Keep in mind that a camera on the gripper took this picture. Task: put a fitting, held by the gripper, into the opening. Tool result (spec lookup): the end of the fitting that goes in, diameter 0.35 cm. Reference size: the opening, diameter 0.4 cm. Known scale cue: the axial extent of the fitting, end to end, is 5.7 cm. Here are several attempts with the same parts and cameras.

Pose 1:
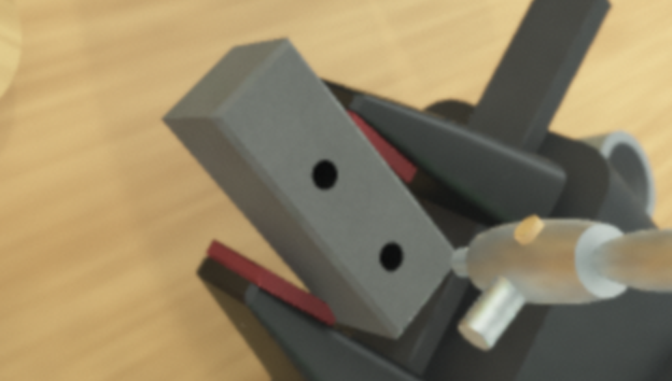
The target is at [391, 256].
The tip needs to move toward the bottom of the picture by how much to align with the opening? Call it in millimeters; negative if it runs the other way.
0.8
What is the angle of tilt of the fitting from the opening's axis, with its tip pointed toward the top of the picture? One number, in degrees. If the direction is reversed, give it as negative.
-5
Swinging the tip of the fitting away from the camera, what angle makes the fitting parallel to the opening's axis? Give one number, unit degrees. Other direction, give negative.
-10

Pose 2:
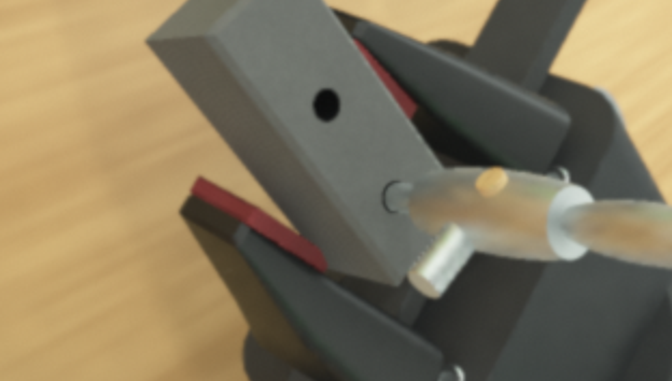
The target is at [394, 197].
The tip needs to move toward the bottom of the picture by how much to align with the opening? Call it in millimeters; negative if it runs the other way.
0.0
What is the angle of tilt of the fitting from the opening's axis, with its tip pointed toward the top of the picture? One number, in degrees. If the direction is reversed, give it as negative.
0
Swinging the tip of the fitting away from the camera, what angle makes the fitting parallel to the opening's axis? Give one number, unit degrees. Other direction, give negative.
0

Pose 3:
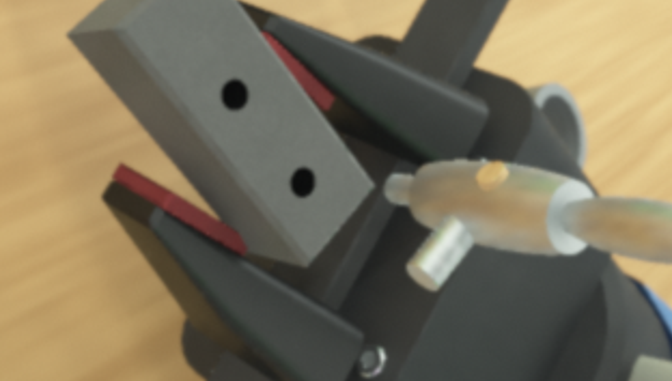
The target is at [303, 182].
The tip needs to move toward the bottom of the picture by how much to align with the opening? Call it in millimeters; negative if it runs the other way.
0.8
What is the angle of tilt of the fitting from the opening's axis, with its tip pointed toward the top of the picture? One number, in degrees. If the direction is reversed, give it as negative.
1
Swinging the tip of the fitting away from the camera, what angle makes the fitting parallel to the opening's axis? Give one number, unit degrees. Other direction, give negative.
0

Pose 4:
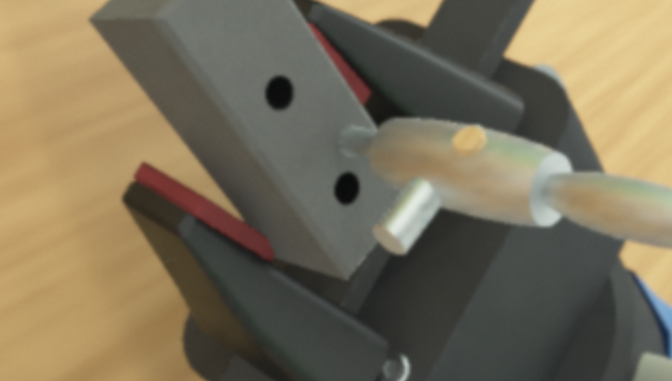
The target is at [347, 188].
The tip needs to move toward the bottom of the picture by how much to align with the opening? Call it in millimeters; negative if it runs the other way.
5.5
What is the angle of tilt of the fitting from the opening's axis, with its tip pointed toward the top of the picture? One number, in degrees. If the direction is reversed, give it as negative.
4
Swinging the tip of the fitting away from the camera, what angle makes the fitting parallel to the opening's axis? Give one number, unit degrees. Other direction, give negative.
7

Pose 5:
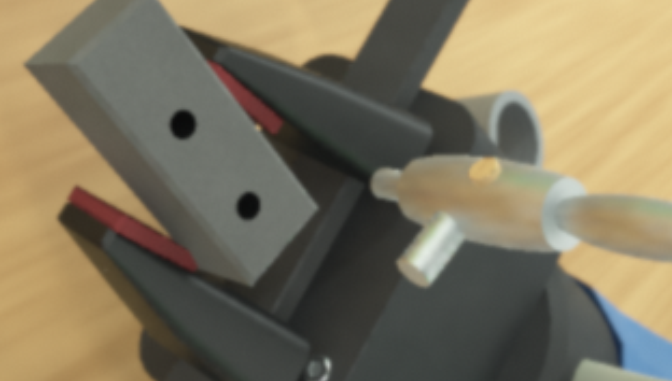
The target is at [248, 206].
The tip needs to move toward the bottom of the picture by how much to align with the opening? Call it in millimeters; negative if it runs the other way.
5.8
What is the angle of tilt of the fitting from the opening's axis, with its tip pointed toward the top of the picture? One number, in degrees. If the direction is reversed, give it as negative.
1
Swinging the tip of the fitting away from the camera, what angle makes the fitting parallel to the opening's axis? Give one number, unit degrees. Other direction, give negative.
2

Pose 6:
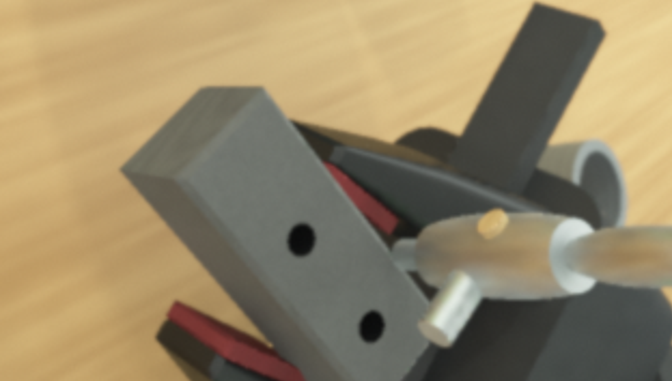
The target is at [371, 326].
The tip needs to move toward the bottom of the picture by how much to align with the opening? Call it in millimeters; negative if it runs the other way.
9.2
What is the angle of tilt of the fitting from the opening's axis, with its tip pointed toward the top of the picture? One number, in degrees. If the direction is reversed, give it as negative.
-7
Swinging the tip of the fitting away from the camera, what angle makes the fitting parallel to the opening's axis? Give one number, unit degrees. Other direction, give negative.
-3

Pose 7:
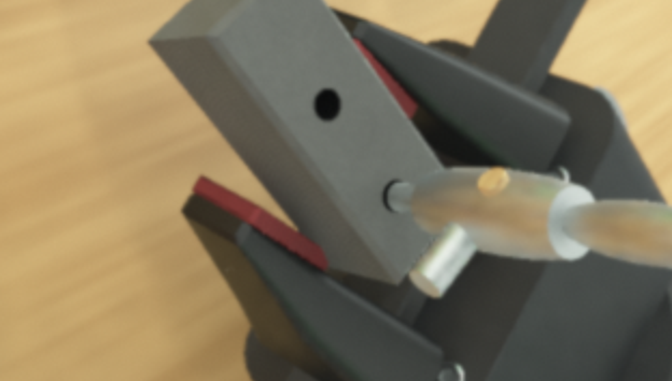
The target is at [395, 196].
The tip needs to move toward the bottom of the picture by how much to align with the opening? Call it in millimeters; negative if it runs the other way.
0.0
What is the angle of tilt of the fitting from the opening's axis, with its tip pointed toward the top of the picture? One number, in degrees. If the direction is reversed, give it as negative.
0
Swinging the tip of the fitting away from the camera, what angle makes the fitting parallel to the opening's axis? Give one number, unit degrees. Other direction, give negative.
0

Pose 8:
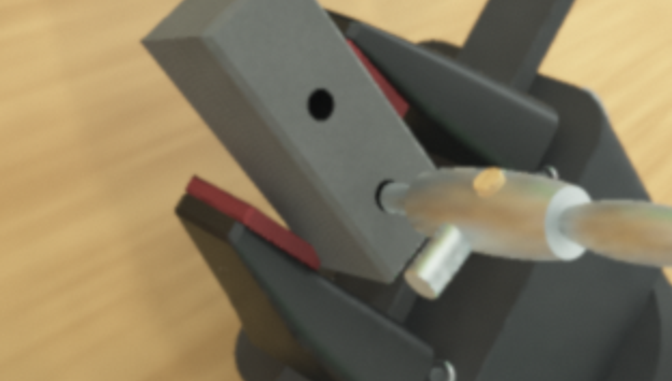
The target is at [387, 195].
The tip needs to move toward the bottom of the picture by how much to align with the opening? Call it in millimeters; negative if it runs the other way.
-0.2
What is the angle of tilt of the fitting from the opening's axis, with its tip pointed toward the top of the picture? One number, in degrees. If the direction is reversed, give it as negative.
0
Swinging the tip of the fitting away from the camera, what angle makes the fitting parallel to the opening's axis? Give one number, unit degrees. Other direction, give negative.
0
